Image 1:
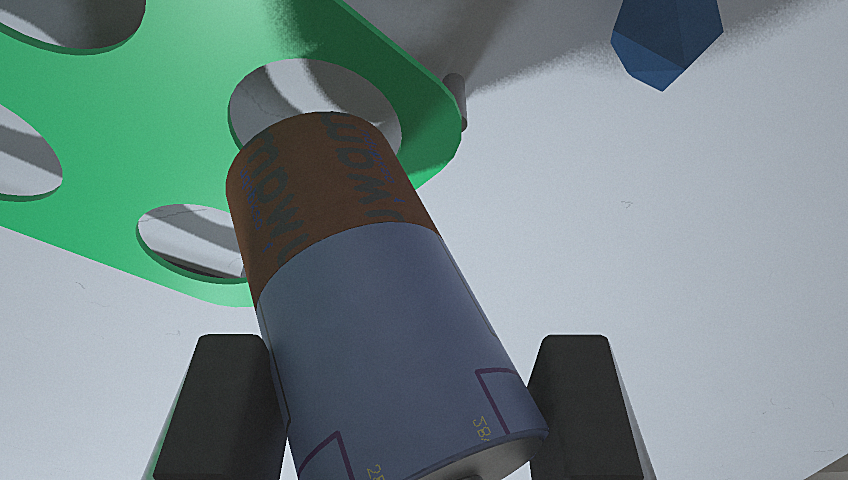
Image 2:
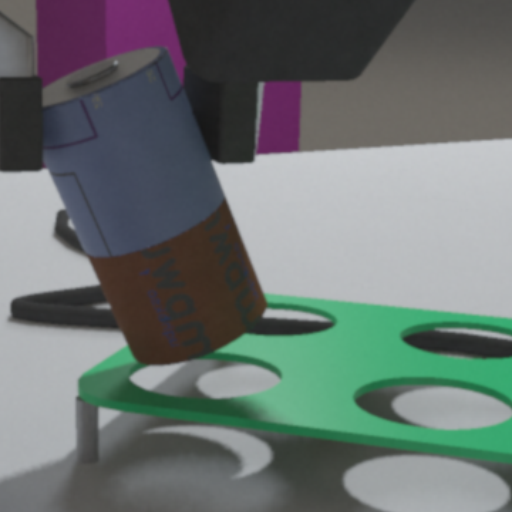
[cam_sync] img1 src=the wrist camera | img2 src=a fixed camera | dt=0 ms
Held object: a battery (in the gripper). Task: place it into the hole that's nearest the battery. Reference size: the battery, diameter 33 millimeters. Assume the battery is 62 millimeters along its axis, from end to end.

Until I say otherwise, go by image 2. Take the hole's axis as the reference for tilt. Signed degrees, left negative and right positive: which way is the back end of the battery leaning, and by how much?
-22°
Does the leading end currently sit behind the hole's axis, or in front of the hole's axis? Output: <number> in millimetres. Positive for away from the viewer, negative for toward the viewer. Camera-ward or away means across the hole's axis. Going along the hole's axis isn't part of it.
2.7
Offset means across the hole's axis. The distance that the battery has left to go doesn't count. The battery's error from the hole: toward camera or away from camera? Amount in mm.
Away from camera, 2.7 mm.
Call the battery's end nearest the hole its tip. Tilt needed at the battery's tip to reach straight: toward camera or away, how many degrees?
Toward, 9°
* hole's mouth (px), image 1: (316, 135)
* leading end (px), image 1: (313, 180)
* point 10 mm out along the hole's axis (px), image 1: (309, 169)
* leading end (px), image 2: (199, 327)
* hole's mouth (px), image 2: (205, 373)
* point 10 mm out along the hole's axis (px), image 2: (206, 331)
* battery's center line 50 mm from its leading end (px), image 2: (114, 125)
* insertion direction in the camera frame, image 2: [-0.03, 0.96, 0.27]
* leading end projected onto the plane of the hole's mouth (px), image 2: (199, 369)
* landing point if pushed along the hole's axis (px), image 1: (320, 146)
